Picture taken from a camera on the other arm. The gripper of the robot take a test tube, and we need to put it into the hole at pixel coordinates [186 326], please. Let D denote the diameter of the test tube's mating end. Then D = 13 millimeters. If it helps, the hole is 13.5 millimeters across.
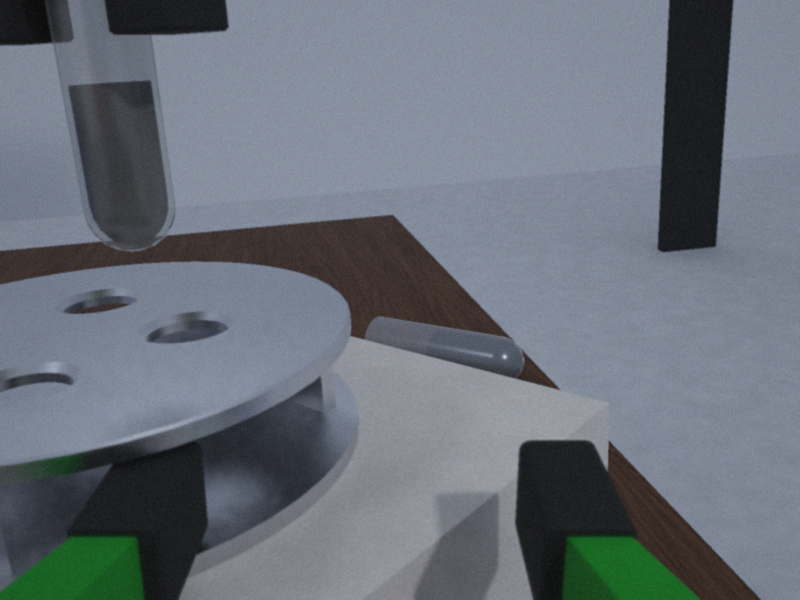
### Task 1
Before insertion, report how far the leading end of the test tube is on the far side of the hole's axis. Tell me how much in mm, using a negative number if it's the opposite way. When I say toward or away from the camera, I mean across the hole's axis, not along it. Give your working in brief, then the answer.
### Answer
Bottom at (136, 249), hole at (186, 326)
Gap along the axis ≈ 16.3 mm
Pushed straight in, it lands at (153, 350)
Its miss has a component of 18.8 px to the near side
Scale that way ≈ 1.98 px/mm
Offset = 18.8 / 1.98 = 9.5 mm
So: -9.5
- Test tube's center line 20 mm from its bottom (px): (114, 112)
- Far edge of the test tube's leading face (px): (136, 247)
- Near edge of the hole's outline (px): (189, 339)
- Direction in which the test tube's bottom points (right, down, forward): [0.05, 0.95, 0.30]
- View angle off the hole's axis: 72°
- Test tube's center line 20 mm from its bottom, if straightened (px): (114, 112)
